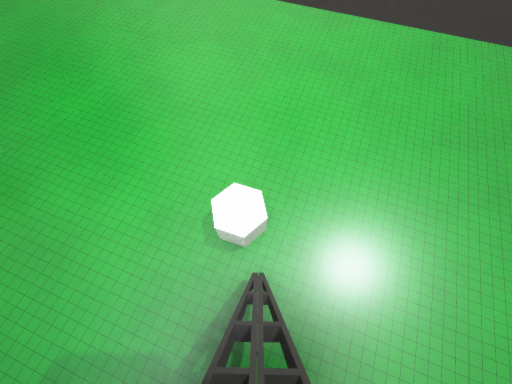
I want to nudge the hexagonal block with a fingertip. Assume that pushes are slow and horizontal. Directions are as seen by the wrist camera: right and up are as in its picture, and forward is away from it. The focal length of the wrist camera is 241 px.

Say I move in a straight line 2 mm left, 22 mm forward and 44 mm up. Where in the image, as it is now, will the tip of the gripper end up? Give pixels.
(255, 209)

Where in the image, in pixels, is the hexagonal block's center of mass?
(240, 215)

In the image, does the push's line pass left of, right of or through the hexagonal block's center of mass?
Right of it

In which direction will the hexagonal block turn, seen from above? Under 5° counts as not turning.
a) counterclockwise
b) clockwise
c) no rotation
a

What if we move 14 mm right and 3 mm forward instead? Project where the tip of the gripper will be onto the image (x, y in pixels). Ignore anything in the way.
(277, 274)

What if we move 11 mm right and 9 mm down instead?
(274, 288)
